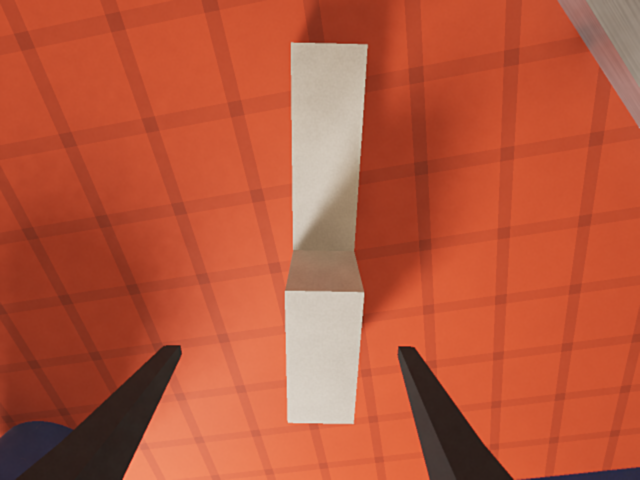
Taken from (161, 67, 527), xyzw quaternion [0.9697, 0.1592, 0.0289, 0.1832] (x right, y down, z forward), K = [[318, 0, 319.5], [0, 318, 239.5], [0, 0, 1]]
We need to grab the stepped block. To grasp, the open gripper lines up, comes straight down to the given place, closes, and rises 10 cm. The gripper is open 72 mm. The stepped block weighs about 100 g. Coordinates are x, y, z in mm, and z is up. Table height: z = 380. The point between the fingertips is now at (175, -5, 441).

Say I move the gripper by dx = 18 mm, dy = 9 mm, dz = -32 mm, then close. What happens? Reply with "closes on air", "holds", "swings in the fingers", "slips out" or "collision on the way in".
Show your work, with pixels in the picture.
Open fingertips: (257, 292) and (428, 292)
Their height above the table: 30 mm
Way in: clear.
The fingers overlap it by 19 mm from their tips.
Width at the pads: 28 mm
Once gripped, the pads press on it head-on.
Weight: about 100 g
Center of mass: (322, 286), 3 mm horizontally from the middle of where it's gripped
The pads can hold that.
Answer: holds
